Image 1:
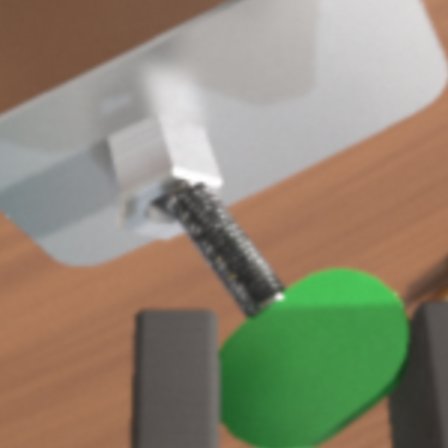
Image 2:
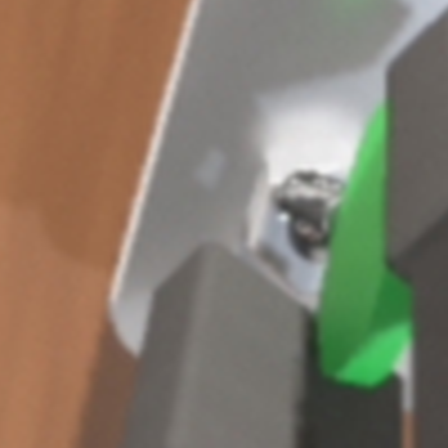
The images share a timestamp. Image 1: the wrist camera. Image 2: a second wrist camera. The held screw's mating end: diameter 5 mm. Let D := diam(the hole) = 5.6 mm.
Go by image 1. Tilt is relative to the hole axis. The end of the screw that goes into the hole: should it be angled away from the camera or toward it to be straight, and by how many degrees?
Away from the camera, 3°
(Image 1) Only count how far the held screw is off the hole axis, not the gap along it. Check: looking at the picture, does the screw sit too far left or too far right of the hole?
Too far right
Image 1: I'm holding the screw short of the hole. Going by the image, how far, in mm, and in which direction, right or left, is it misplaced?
2 mm, right
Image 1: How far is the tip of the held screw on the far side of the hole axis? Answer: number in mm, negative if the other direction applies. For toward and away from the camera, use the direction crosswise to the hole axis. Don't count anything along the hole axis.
-3
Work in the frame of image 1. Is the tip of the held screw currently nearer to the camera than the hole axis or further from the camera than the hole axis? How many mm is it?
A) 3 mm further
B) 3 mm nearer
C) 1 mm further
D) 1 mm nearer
B
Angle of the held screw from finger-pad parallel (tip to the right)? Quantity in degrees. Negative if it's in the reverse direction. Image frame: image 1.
-29
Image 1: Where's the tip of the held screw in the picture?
(187, 195)
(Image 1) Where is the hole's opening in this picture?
(170, 208)
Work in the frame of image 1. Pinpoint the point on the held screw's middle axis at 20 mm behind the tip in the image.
(292, 338)
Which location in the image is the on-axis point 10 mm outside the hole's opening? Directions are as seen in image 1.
(192, 283)
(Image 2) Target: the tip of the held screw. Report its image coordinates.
(304, 198)
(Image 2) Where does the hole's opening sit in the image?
(320, 231)
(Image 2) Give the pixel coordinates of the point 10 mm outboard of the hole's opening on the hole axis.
(326, 276)
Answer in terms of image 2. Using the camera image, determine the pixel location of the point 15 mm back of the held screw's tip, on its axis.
(351, 222)
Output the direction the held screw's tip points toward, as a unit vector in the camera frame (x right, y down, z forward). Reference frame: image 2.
[-0.28, -0.05, 0.96]
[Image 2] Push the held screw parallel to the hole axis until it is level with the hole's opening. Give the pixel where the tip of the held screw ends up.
(304, 193)
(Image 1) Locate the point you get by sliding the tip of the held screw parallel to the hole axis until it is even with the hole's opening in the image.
(185, 187)
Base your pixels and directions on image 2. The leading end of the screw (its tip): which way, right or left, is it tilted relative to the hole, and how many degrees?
Left, 12°
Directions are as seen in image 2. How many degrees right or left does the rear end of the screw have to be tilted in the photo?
12° left.
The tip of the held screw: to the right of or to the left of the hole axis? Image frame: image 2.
left
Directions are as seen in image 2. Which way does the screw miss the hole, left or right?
left
